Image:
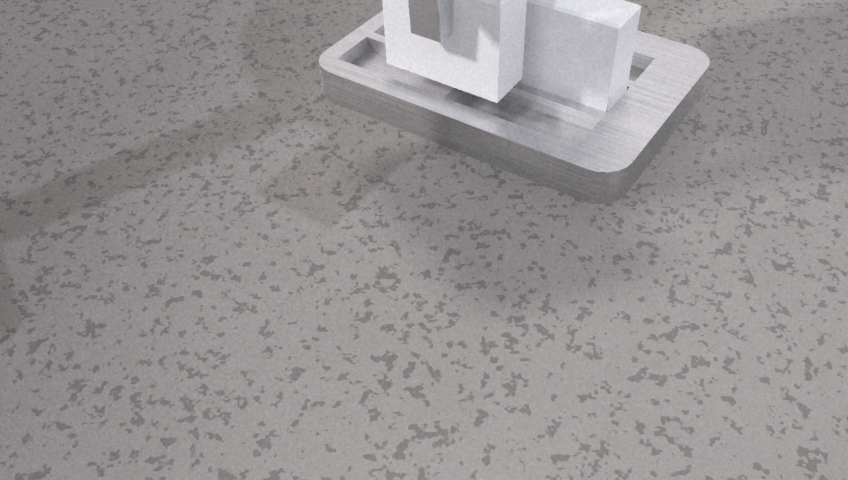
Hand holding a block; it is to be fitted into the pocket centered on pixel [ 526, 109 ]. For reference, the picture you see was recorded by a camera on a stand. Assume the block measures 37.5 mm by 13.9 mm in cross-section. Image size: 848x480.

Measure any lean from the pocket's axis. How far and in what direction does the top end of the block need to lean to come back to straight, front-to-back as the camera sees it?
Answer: 2° away from the camera
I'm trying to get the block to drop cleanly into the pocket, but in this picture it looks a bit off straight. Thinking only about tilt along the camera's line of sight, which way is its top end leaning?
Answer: Toward the camera
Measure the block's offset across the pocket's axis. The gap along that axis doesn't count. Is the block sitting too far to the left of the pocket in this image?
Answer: Yes
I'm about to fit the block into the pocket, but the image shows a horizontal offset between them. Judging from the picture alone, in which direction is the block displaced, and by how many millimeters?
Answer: Left, 21.2 mm.
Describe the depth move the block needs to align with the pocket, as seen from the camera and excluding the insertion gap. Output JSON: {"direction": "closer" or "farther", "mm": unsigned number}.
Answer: {"direction": "closer", "mm": 13.6}
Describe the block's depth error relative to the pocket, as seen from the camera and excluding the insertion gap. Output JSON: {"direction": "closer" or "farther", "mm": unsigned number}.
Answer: {"direction": "farther", "mm": 13.6}
